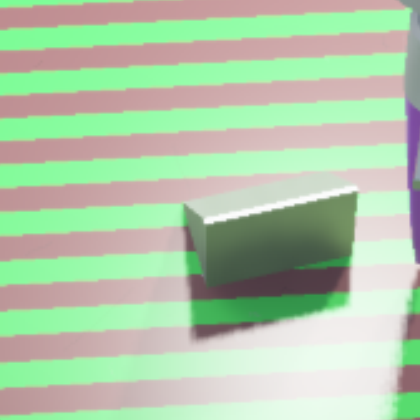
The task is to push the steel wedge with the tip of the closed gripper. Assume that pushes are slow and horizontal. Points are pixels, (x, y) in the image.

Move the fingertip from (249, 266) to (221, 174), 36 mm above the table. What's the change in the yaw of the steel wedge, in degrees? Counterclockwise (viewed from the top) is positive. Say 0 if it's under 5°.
-43
